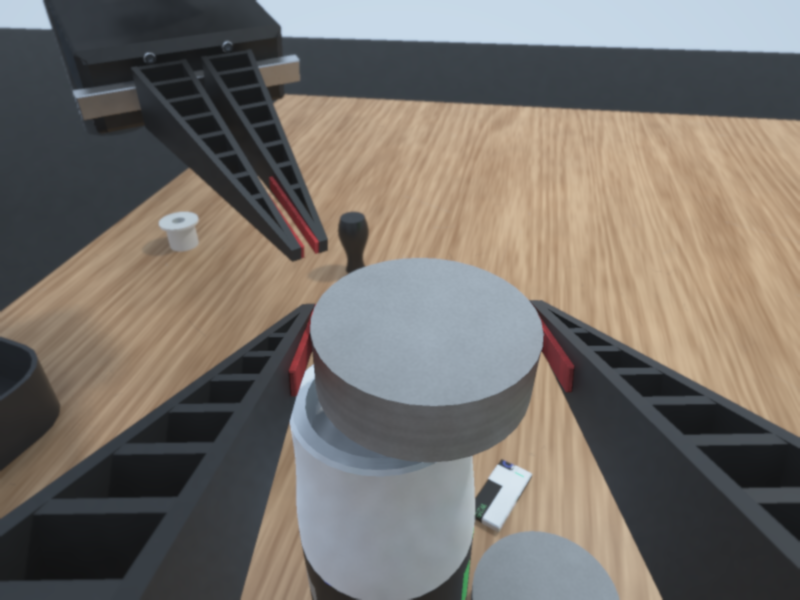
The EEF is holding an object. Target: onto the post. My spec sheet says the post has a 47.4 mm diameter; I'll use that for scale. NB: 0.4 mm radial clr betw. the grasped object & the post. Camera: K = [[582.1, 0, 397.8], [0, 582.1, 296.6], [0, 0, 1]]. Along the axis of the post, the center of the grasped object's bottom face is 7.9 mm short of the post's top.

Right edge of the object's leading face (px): [529, 376]
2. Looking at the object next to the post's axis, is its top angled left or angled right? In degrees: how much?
2 deg right
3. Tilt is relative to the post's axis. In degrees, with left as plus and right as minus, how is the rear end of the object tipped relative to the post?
-2°
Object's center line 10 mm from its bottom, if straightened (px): [423, 343]
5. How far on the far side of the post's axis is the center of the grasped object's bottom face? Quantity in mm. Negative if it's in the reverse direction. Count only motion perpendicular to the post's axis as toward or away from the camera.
-0.7
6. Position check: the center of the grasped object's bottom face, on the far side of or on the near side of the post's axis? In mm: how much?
0.7 mm to the near side
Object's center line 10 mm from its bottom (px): [424, 344]
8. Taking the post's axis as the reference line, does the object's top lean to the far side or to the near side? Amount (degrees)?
2 deg to the near side
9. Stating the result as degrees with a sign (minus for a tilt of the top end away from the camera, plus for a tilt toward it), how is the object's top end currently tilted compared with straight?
+2°
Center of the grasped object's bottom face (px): [422, 375]
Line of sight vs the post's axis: 45 deg
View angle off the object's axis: 46 deg
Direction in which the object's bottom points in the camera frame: [-0.02, 0.80, 0.59]
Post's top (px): [382, 397]
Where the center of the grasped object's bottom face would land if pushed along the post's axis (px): [422, 398]
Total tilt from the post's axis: 2 deg
